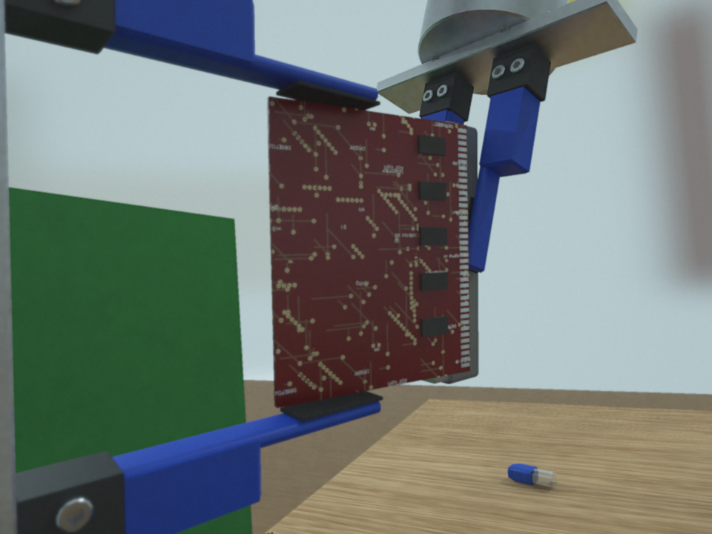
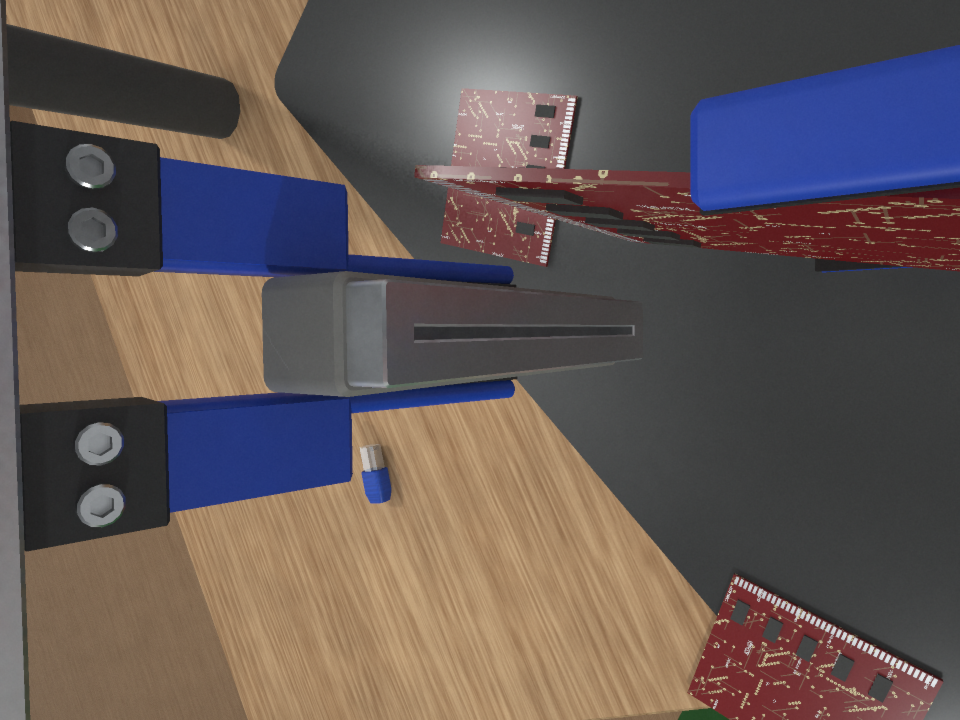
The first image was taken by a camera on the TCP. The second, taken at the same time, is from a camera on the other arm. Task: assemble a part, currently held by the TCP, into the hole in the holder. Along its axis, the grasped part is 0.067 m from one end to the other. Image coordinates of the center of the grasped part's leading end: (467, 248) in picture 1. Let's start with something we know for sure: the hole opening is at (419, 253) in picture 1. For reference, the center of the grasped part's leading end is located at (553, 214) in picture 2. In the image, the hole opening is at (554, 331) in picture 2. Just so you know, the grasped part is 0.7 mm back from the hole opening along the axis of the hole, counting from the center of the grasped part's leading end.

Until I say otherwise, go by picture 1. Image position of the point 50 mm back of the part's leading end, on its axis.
(331, 252)

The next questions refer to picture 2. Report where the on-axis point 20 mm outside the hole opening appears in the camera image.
(657, 330)

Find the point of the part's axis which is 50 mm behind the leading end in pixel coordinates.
(859, 235)

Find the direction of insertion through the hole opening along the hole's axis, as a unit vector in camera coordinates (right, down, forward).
[-0.82, -0.01, 0.57]

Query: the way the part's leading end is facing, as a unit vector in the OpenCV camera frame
[-0.82, -0.18, 0.54]

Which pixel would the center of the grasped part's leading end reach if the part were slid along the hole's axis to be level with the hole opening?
(549, 214)

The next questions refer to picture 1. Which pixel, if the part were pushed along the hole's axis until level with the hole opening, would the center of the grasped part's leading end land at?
(468, 248)

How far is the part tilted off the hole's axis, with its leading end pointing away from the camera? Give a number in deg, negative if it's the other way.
-10

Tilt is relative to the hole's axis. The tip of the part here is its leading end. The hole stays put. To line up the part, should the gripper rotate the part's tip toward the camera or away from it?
Rotate the tip 10° away from the camera.

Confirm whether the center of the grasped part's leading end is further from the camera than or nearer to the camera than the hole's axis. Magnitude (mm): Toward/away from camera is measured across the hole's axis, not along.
Nearer, 21.8 mm

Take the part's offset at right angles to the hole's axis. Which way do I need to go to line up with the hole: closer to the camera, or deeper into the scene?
Deeper into the scene.

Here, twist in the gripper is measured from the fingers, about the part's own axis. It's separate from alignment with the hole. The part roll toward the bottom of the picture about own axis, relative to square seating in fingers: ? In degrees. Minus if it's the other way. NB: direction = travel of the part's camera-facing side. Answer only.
0

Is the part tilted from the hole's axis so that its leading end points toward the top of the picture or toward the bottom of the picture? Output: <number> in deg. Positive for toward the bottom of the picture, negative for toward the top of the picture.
-1
